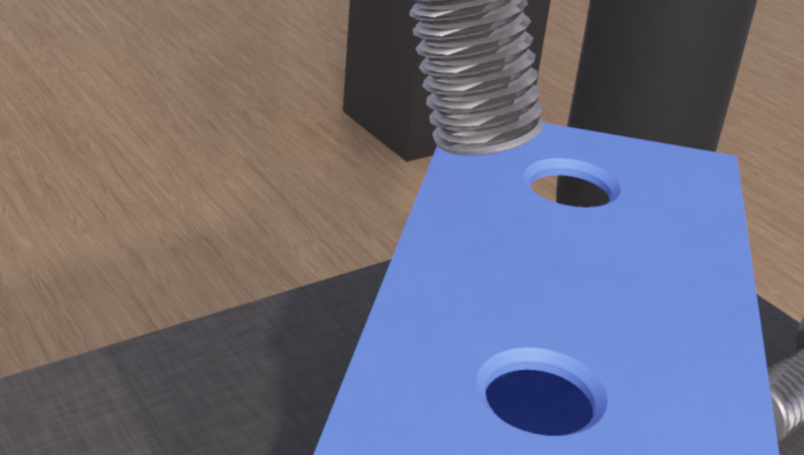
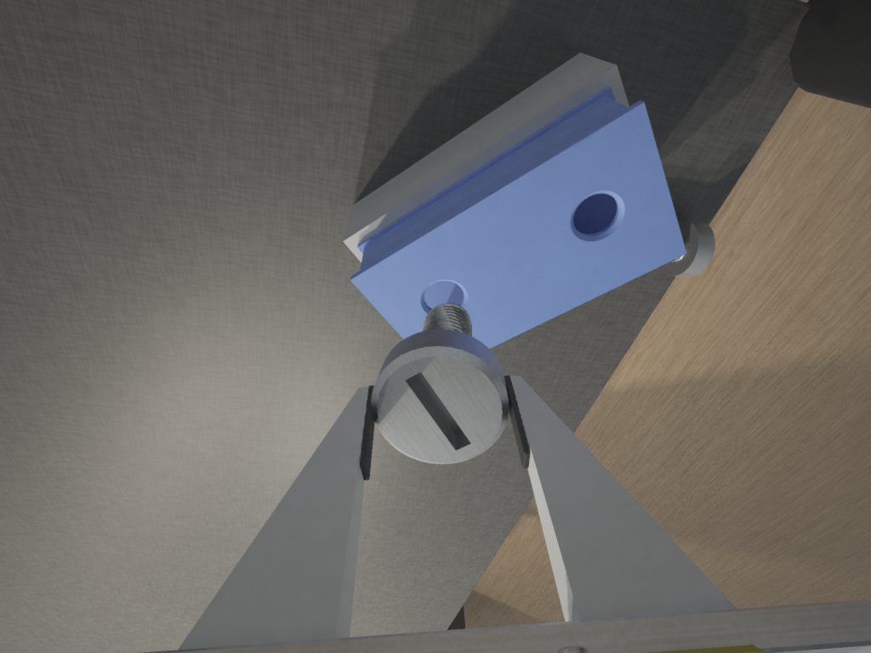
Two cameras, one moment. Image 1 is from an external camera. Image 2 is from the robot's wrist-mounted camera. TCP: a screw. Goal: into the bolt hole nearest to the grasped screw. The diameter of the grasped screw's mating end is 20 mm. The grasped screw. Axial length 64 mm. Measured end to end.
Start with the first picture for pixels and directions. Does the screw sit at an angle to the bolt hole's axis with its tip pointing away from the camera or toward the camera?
Toward
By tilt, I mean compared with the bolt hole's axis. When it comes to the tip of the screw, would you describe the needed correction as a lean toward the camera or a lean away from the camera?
Away
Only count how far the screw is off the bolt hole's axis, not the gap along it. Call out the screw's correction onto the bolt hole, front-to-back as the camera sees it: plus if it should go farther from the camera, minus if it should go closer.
-10 mm
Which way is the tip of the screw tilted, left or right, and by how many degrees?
Right, 17 degrees
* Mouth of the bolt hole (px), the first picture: (541, 389)
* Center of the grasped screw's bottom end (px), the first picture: (489, 135)
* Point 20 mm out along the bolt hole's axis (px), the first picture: (559, 305)
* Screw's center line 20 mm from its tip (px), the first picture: (471, 25)
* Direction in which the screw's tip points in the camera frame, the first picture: [0.19, 0.88, 0.43]
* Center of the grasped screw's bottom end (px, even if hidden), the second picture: (448, 324)
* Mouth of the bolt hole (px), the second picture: (444, 299)
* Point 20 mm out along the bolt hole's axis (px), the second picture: (446, 323)
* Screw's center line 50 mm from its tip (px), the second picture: (441, 386)
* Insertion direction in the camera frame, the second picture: [-0.05, -0.62, 0.79]
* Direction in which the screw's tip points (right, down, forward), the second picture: [0.07, -0.38, 0.92]
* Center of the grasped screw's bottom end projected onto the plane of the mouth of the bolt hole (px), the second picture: (441, 267)
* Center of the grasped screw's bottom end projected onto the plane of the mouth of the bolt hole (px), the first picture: (458, 342)
